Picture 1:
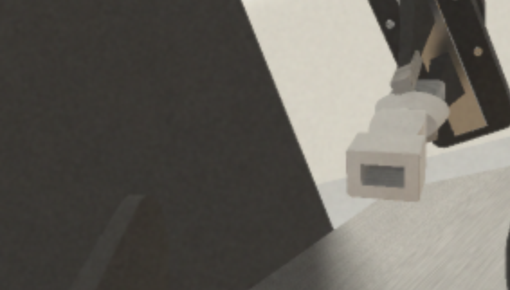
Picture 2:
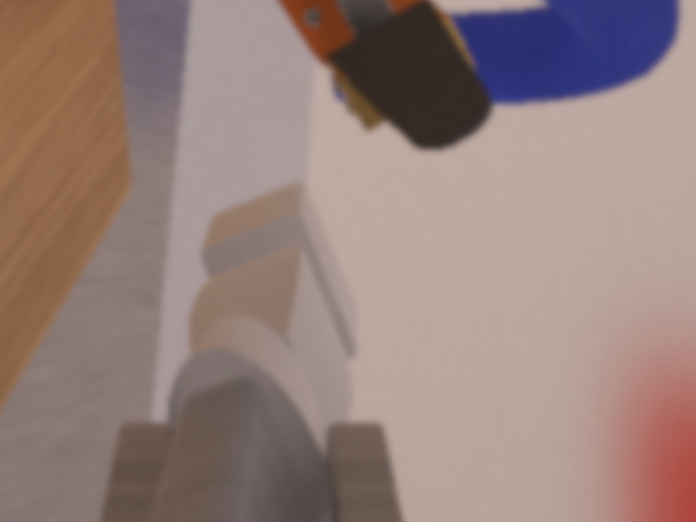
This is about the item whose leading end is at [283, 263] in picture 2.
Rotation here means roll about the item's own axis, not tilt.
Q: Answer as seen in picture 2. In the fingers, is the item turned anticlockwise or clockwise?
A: Anticlockwise
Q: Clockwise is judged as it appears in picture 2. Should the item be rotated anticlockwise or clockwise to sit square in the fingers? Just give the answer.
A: Clockwise
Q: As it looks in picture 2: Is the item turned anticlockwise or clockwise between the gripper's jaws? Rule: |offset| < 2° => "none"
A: Anticlockwise
